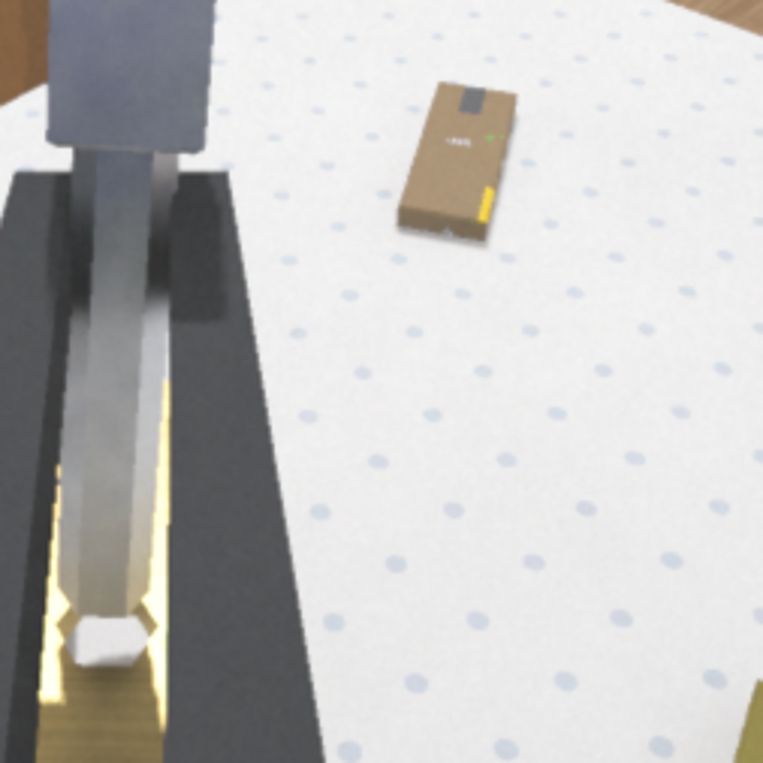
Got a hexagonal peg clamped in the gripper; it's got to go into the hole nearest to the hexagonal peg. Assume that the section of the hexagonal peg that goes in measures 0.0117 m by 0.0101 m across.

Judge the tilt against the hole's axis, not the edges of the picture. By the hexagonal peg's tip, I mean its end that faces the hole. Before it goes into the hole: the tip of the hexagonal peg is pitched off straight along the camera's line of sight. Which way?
Toward the lens
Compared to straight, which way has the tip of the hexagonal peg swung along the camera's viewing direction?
Toward the camera
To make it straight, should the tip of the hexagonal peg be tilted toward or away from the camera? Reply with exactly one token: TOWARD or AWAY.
AWAY
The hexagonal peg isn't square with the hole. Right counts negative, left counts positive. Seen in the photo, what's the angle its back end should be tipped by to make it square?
4°
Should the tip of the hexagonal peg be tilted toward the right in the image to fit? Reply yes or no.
yes
